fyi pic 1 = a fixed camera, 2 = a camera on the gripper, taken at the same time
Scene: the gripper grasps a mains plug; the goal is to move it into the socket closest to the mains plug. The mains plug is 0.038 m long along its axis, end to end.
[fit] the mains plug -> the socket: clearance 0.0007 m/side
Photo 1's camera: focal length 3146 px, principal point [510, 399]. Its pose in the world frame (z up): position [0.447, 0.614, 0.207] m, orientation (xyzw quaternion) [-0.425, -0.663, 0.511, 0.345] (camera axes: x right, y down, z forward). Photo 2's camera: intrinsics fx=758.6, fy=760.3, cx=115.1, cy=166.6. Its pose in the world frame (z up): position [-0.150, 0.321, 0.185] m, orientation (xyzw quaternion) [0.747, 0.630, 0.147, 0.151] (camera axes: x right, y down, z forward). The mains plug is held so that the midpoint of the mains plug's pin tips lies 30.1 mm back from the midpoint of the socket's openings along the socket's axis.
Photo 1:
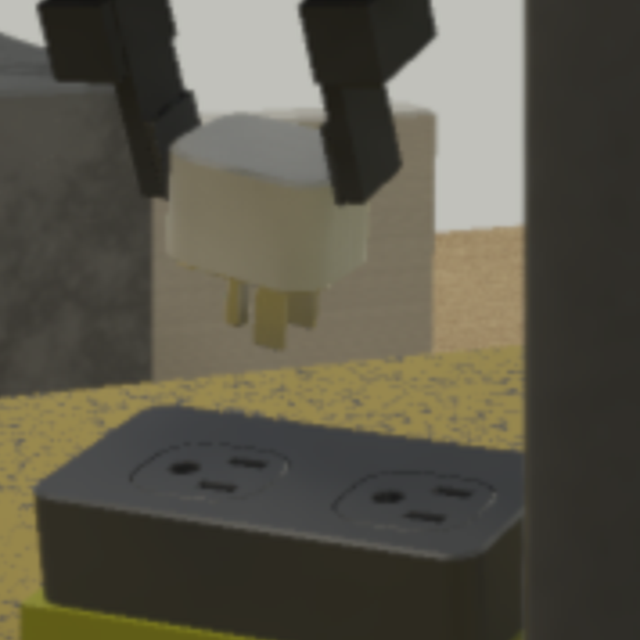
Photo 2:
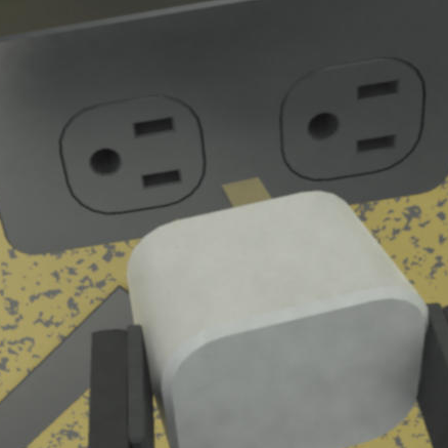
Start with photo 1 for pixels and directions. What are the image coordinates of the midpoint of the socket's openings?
[210, 471]

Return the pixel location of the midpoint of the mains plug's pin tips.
[262, 330]

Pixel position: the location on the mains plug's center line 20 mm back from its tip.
[267, 235]

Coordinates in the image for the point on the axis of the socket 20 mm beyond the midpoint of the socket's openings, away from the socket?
[203, 377]

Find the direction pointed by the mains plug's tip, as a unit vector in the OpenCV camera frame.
[-0.09, 0.90, 0.42]

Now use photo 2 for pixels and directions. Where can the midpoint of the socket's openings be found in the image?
[133, 157]

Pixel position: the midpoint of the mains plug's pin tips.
[211, 220]

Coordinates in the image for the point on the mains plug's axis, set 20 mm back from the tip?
[251, 298]

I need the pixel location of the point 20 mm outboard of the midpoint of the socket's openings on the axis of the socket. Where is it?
[141, 214]

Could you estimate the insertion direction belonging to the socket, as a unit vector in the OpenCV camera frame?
[-0.05, -0.53, 0.84]

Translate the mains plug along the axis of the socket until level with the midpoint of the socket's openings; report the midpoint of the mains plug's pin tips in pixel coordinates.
[188, 132]

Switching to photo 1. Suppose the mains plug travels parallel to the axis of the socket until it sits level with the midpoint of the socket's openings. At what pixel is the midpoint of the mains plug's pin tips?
[271, 471]

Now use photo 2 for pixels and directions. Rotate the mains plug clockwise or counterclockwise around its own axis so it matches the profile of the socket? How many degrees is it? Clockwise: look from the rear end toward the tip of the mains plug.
2 degrees counterclockwise

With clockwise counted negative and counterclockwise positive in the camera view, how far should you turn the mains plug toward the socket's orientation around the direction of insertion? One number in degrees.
+2°

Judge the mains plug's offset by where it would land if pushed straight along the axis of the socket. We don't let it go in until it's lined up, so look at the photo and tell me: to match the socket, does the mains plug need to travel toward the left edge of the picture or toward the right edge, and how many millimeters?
Toward the left edge, 12.0 mm

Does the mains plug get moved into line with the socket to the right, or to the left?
left

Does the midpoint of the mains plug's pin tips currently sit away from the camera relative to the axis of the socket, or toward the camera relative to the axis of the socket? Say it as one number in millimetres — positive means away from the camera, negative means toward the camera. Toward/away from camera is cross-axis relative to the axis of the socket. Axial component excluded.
-3.3

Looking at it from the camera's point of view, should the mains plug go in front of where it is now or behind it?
behind

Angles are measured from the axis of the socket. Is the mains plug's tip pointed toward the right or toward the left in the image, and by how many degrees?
Toward the left, 8°

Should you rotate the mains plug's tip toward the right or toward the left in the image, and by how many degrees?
Toward the right, 8°

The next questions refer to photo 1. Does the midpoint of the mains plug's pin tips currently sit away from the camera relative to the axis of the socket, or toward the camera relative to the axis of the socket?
Toward

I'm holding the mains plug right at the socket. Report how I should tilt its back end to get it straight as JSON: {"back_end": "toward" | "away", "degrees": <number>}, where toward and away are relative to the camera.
{"back_end": "away", "degrees": 4}

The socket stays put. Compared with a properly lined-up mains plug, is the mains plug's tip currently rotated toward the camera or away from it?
The tip is rotated 4° away from the camera.
